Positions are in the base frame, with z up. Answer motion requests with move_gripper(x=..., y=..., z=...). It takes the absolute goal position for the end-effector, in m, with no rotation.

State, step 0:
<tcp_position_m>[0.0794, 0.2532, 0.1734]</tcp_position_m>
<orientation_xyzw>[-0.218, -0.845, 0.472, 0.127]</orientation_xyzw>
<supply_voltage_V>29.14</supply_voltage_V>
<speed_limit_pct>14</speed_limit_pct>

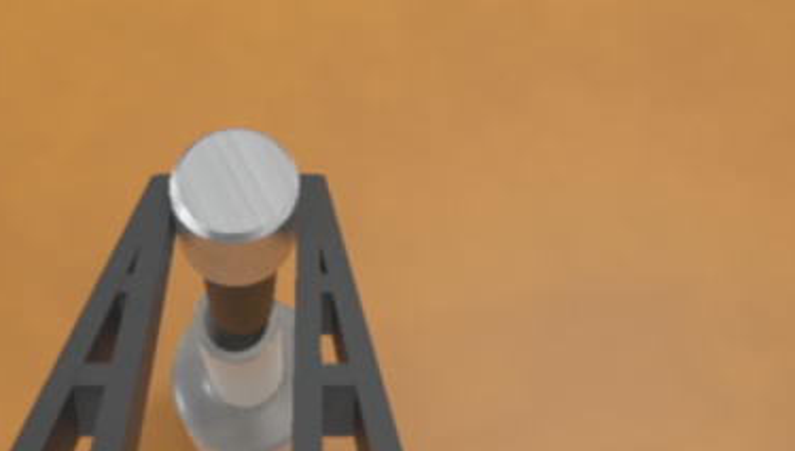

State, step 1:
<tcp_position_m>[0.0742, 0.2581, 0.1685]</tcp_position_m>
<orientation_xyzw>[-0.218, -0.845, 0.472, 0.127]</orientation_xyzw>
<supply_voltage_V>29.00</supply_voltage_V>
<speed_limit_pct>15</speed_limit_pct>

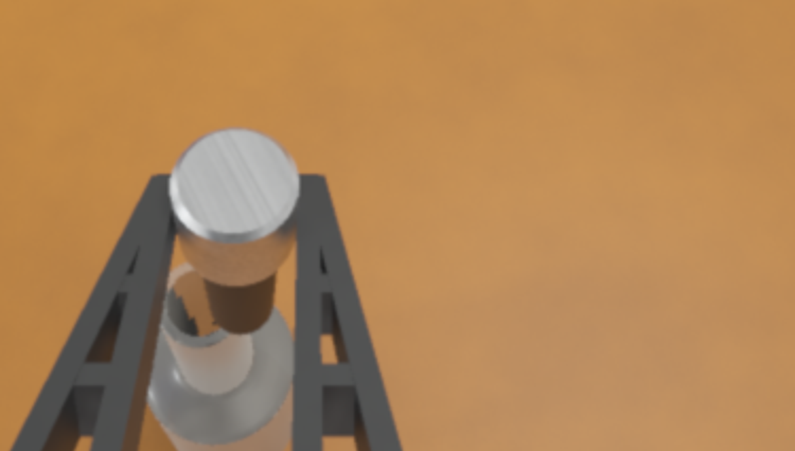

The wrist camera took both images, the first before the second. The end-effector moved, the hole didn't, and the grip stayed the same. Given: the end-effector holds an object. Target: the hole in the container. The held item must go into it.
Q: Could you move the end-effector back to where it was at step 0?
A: move_gripper(x=0.0794, y=0.2532, z=0.1734)
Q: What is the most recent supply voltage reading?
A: 29.00 V
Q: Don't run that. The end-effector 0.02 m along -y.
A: move_gripper(x=0.0742, y=0.2381, z=0.1685)
